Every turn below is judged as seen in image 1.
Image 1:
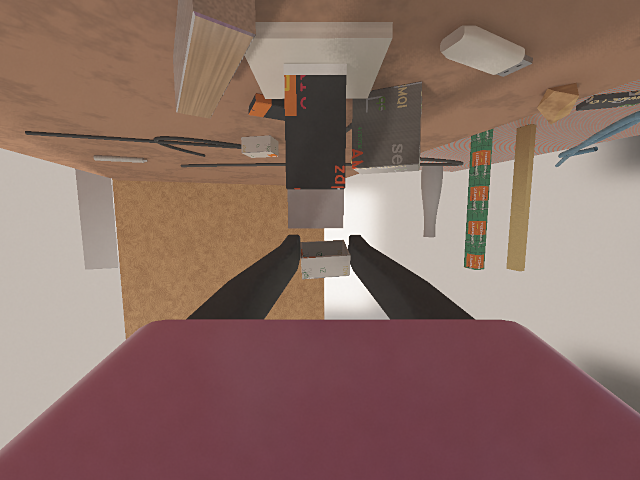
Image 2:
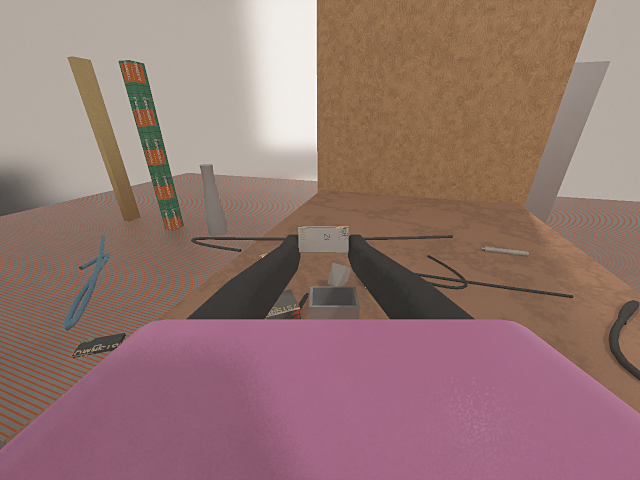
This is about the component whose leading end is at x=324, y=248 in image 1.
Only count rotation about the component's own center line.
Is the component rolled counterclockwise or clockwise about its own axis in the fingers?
counterclockwise
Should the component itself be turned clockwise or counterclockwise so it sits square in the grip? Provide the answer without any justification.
clockwise
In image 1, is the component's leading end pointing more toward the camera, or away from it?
toward
